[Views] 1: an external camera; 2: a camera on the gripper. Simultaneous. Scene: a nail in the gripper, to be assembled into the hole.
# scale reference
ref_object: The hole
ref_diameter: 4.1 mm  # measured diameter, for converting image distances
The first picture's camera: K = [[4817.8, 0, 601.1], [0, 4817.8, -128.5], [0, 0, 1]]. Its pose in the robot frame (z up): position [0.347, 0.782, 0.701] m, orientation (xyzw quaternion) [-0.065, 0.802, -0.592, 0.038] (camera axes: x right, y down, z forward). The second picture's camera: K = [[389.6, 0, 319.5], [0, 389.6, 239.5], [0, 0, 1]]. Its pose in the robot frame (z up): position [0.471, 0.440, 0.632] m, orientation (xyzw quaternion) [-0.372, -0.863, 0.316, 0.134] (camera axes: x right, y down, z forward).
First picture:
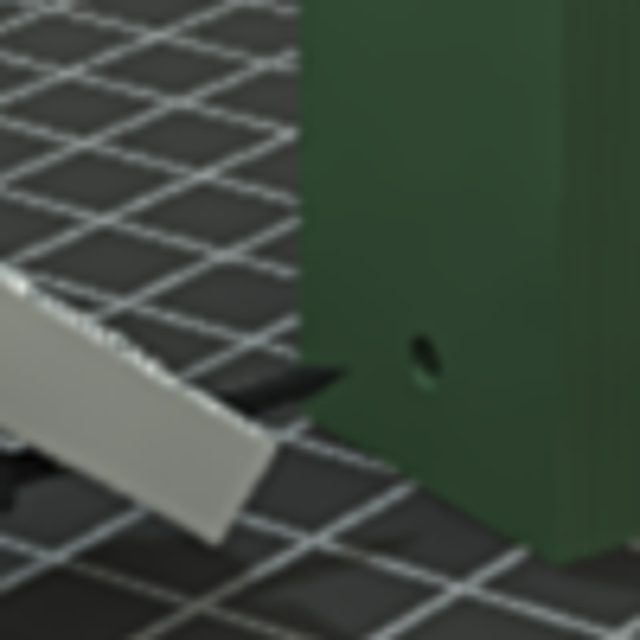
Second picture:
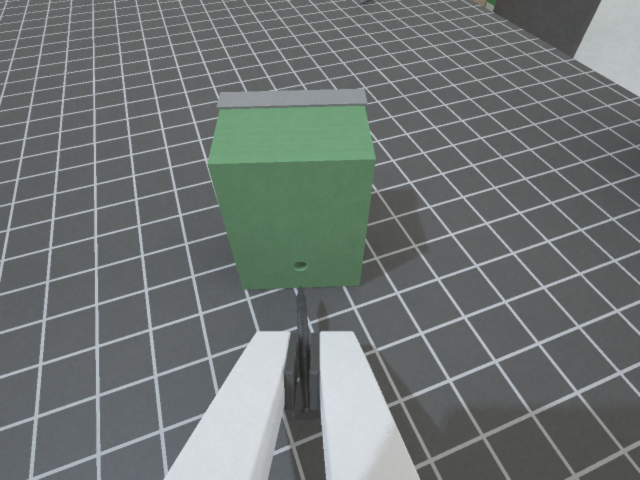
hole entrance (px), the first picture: (424, 360)
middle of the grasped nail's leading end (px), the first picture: (348, 369)
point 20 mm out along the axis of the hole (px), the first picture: (240, 411)
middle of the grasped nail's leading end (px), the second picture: (300, 285)
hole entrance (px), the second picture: (300, 266)
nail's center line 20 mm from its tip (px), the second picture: (303, 346)
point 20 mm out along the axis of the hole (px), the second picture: (300, 321)
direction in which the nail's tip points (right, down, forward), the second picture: [-0.08, -0.76, 0.64]
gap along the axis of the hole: 8.4 mm
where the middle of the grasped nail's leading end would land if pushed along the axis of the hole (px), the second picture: (300, 264)
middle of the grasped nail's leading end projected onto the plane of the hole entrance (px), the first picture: (424, 348)
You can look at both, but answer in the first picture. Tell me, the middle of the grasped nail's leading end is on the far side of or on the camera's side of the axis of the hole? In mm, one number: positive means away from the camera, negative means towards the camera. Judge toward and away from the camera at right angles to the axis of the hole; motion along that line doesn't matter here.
-0.5
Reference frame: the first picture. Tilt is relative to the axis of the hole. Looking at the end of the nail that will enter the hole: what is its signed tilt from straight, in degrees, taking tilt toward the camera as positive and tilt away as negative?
-2°
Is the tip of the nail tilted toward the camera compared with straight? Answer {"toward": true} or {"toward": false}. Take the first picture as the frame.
{"toward": false}
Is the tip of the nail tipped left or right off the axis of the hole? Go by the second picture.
left
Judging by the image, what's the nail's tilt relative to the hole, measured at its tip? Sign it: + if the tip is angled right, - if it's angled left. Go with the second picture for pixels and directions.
-2°
